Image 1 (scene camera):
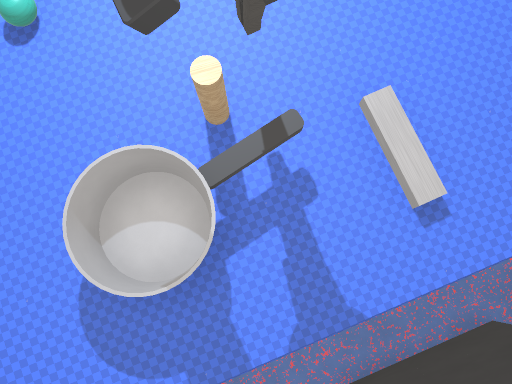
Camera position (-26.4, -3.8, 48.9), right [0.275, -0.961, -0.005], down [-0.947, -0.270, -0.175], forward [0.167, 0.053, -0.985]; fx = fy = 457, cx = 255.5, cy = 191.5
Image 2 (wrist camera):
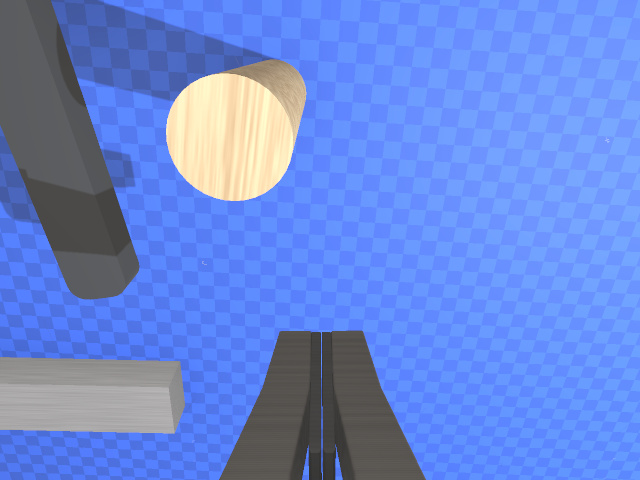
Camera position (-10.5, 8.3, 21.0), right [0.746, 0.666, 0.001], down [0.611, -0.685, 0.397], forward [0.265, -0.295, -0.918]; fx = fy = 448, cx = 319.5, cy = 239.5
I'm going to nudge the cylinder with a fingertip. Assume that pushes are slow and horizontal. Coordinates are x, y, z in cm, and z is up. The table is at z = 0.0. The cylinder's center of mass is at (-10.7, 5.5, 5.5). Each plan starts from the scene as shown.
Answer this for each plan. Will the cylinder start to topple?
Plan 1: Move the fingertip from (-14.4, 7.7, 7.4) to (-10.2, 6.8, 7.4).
Yes
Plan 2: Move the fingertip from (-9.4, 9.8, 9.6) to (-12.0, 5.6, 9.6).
Yes
